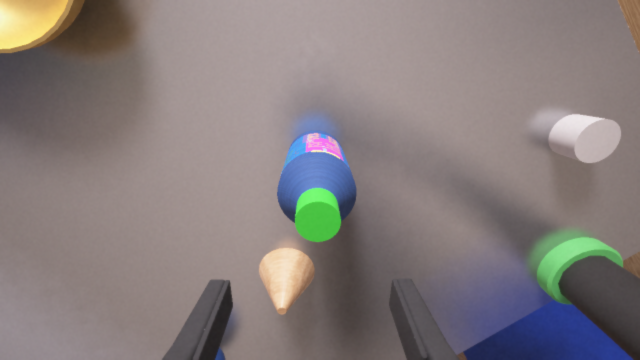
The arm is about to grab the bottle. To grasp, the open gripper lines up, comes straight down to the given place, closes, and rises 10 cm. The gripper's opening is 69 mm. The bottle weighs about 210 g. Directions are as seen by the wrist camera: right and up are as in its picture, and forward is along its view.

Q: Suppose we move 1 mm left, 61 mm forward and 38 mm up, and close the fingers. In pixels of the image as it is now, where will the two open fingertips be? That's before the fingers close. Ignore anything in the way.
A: (260, 196) and (365, 196)

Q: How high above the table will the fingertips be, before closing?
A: 118 mm

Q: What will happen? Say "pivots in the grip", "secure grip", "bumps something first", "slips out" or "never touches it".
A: secure grip
